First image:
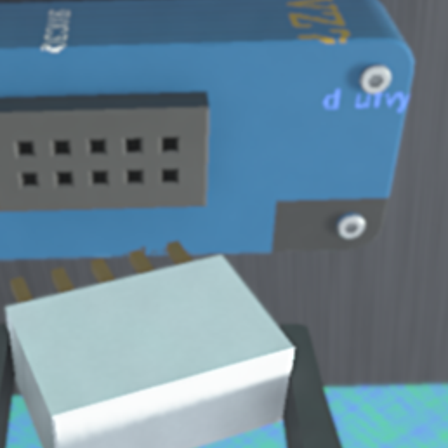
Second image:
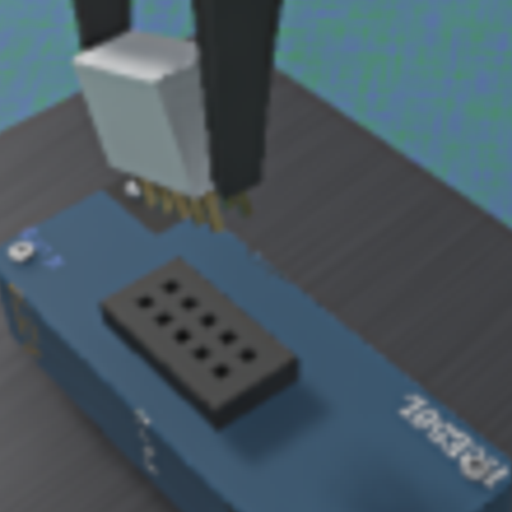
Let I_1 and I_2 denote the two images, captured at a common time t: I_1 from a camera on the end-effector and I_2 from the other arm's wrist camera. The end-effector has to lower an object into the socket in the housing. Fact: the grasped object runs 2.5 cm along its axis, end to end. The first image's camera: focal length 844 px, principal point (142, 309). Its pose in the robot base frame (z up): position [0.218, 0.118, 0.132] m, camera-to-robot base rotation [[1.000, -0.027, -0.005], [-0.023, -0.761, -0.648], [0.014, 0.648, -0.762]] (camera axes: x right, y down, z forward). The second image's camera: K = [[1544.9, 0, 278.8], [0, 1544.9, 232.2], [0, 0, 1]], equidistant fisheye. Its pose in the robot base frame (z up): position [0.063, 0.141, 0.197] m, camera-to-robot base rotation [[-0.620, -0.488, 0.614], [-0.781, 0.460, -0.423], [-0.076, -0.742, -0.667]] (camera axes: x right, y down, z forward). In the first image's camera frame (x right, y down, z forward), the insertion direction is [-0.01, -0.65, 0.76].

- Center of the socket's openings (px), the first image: (98, 163)
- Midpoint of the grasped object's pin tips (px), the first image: (97, 280)
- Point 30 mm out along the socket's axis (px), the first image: (91, 297)
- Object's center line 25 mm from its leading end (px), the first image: (176, 418)
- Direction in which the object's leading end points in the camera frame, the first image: [-0.37, -0.60, 0.71]
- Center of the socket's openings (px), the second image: (195, 327)
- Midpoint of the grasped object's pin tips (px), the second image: (197, 209)
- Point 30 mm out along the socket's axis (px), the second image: (172, 180)
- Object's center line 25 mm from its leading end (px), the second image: (144, 55)
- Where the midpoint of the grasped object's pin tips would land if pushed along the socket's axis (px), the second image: (213, 315)
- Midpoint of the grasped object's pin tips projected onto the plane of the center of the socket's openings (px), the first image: (101, 185)

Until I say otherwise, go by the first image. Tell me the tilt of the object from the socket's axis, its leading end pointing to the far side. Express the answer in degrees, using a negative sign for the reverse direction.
2

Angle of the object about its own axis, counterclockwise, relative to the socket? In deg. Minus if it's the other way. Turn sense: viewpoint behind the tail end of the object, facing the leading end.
-1

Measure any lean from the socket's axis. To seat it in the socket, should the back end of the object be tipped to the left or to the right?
left

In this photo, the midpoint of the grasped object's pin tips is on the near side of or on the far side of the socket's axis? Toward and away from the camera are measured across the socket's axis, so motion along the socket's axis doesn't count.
Far side

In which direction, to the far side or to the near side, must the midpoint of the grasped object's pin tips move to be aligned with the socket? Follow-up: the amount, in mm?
Near side, 3.7 mm
